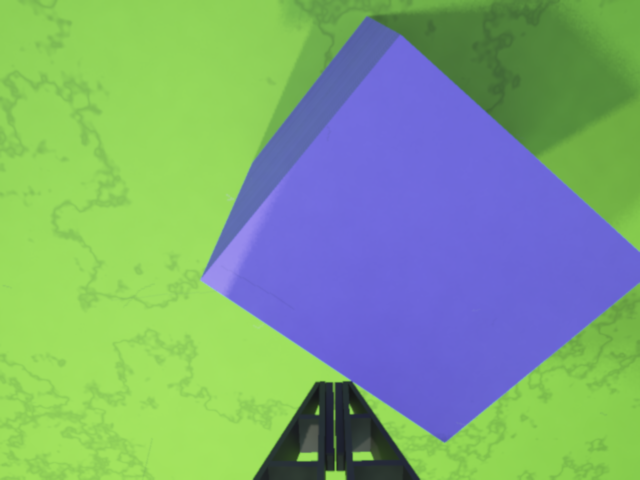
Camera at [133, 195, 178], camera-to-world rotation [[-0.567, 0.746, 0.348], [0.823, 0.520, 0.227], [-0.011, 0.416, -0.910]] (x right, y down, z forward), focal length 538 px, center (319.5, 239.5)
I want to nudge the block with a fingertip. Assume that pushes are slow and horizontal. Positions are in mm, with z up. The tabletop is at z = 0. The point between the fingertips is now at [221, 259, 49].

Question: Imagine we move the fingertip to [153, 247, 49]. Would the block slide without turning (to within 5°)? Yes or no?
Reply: No

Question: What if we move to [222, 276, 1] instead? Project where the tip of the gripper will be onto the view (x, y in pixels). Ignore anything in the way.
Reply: [367, 328]

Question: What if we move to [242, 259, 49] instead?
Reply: [297, 431]
